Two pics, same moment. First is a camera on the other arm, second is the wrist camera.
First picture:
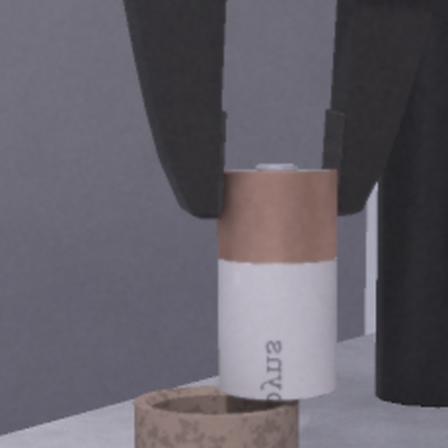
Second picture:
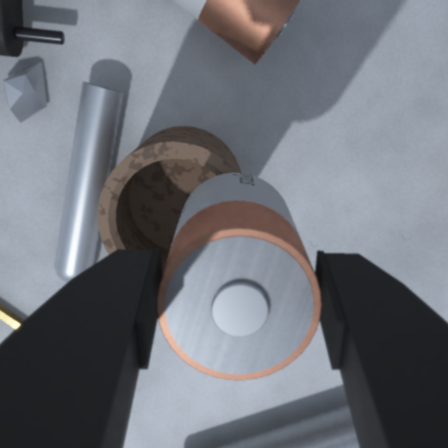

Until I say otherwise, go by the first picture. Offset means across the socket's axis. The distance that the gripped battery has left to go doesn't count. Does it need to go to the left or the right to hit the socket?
left
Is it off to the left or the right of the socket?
right
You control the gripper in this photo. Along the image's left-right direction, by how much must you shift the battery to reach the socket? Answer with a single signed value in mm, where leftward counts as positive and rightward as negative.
+16.9 mm
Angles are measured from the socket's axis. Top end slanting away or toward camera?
toward
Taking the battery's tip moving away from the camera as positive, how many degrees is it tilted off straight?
2°
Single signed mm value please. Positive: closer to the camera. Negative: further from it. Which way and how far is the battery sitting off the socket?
-4.8
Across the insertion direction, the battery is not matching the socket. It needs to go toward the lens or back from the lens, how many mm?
Toward the lens, 4.8 mm.
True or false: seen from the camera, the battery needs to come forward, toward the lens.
True
